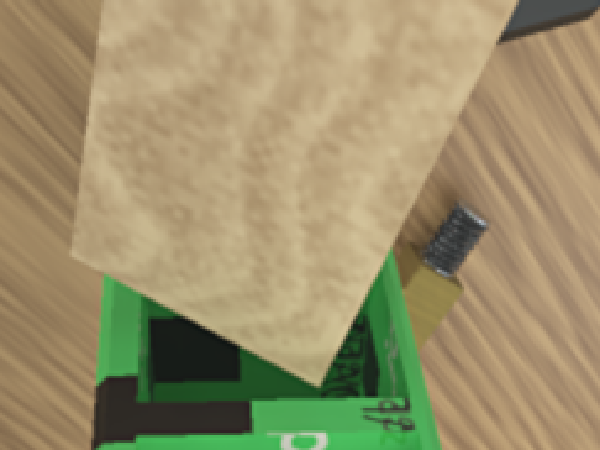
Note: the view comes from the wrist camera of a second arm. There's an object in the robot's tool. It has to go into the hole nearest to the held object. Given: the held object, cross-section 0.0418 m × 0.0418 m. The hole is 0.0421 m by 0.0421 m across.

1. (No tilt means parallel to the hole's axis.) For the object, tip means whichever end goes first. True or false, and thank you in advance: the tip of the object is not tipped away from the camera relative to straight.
False

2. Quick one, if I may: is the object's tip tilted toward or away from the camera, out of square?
Away

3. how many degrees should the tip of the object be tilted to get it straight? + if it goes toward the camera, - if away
+15°

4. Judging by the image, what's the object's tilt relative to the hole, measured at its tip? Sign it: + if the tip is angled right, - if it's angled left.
-14°

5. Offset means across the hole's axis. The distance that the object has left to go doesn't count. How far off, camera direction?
6.1 mm too far from the camera.

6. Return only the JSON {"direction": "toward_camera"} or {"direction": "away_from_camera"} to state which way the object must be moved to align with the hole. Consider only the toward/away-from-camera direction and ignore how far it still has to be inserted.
{"direction": "toward_camera"}

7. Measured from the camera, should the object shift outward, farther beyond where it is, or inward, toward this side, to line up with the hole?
Inward

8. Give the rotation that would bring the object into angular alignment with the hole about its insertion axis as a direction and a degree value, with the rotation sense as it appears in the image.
anticlockwise 24 deg

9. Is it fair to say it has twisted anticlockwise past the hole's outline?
No

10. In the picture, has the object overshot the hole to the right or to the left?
It has overshot to the left.
